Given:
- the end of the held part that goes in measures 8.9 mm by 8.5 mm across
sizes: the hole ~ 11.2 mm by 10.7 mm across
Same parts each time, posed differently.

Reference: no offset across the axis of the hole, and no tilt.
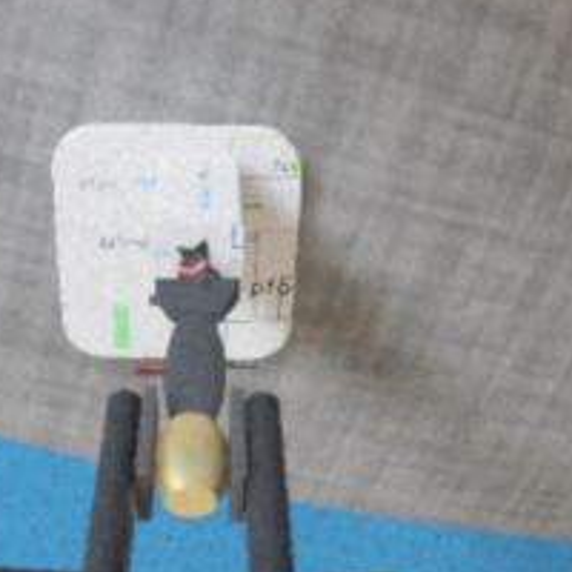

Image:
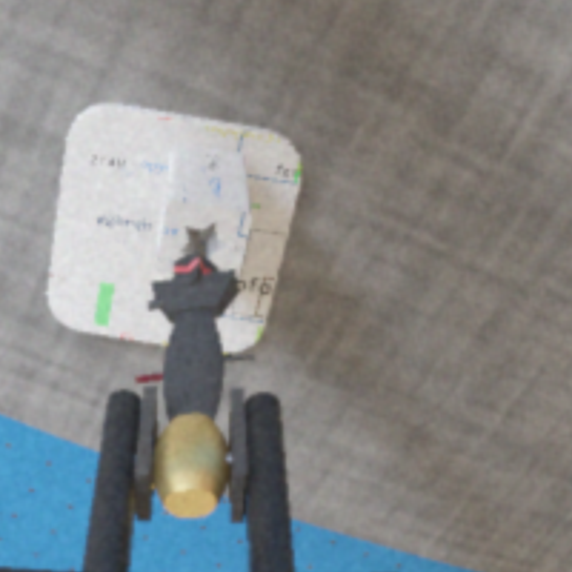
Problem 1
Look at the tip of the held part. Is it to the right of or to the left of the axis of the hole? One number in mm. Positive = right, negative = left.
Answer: -2
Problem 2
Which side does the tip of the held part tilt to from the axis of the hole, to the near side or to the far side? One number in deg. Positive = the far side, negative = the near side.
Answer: -3.0
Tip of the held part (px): (195, 258)

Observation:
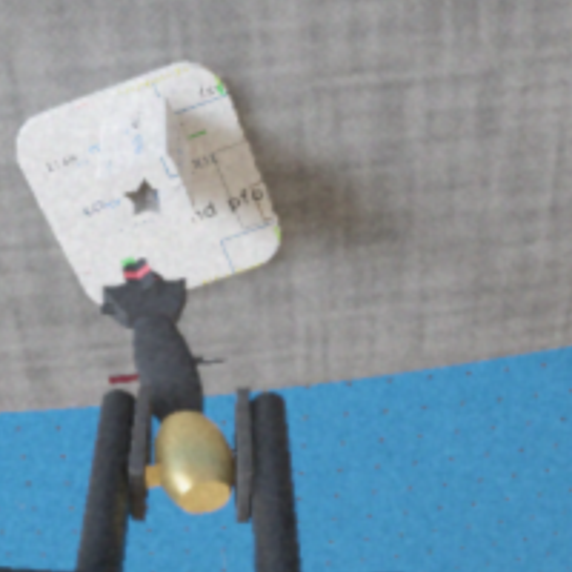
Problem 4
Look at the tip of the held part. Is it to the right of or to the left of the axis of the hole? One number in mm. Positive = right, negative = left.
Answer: -2
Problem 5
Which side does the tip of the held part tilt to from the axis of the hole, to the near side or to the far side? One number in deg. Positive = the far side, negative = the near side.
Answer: 4.1
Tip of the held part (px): (136, 266)

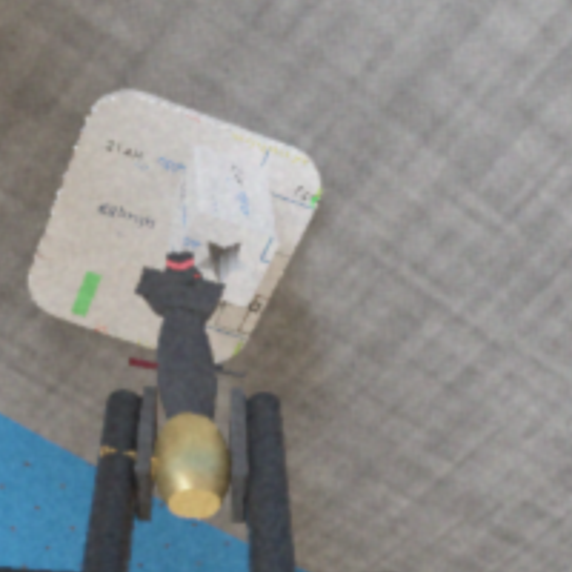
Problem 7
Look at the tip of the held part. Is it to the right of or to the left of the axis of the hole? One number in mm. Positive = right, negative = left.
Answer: -9
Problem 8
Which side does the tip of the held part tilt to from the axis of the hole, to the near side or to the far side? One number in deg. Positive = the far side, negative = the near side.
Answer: -0.9
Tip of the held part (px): (179, 257)
